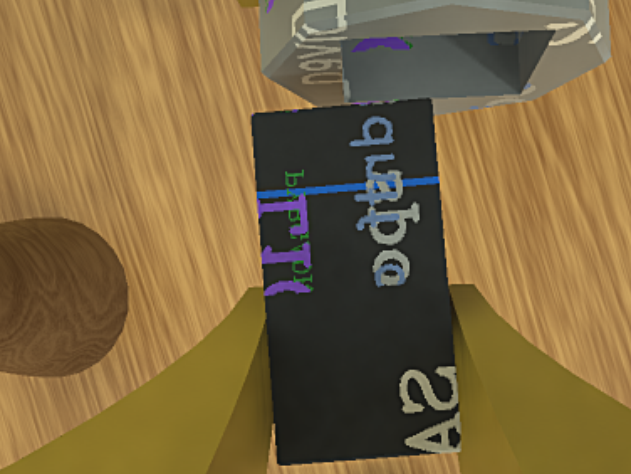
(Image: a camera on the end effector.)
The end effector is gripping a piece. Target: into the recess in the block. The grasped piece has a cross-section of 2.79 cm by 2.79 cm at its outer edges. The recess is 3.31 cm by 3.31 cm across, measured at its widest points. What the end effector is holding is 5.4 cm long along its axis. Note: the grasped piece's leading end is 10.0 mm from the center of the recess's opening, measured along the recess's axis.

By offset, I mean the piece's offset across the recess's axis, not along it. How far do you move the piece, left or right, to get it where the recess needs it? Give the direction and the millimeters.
17 mm right

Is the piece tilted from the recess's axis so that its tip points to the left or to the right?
Left

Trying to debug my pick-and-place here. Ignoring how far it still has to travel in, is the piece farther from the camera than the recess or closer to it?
Closer

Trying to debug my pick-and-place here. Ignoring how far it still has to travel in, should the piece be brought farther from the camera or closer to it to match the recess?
Farther

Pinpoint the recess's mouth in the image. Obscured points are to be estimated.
(439,69)

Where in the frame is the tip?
(342,128)

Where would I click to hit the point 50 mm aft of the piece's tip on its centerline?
(367,427)

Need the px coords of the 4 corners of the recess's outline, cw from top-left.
(340,39), (556,29), (520,94), (344,102)

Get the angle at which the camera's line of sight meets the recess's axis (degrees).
72°

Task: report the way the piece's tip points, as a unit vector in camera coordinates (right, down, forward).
[-0.08, -1.00, 0.06]

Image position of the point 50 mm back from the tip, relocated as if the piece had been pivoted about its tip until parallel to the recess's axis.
(354,428)

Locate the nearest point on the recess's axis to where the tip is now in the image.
(441,127)

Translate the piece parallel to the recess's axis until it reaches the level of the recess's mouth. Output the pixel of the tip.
(340,70)
